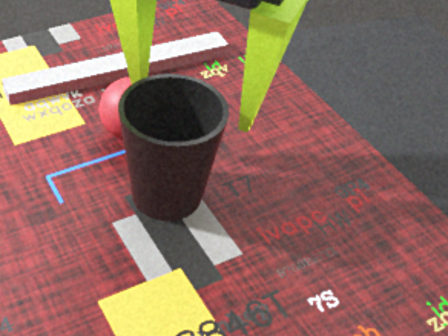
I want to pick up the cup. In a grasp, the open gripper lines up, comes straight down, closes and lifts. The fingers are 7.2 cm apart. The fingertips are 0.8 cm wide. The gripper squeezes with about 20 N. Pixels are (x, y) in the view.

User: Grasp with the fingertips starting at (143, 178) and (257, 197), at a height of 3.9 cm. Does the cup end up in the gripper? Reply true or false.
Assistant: false
